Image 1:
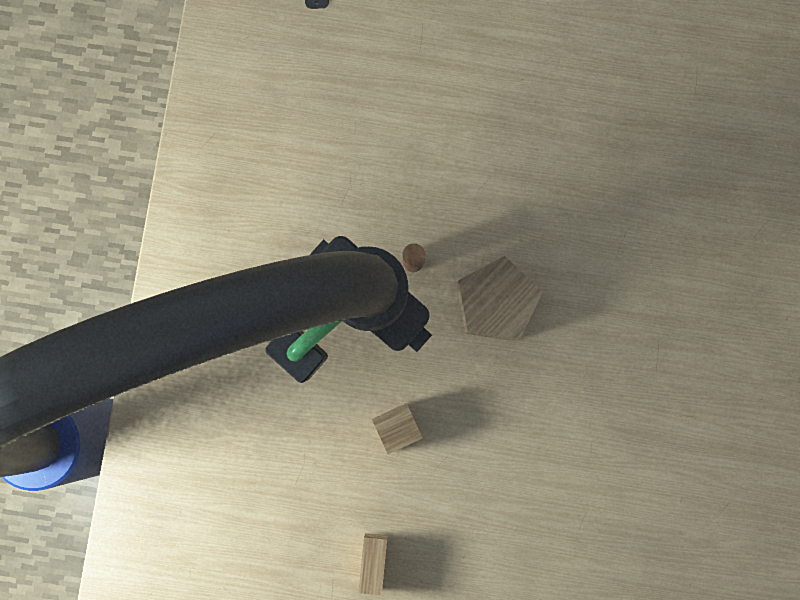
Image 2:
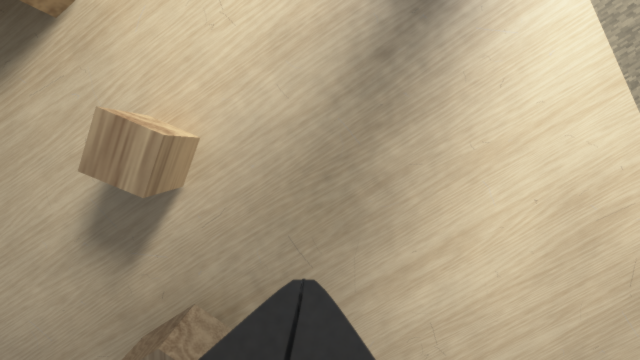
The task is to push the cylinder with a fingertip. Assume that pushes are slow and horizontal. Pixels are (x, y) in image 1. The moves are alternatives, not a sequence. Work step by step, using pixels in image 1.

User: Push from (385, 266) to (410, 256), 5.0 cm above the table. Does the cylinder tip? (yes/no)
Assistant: Center of mass: (413, 258)
The push is 5.0 cm up, and the edge of the base is 1.1 cm past the center of mass.
Tipping takes table friction over about 0.2, and most tables have more.
Answer: yes

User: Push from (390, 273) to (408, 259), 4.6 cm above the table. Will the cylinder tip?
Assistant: Center of mass: (413, 258)
The push is 4.6 cm up, and the edge of the base is 1.1 cm past the center of mass.
Tipping takes table friction over about 0.2, and most tables have more.
Answer: Yes
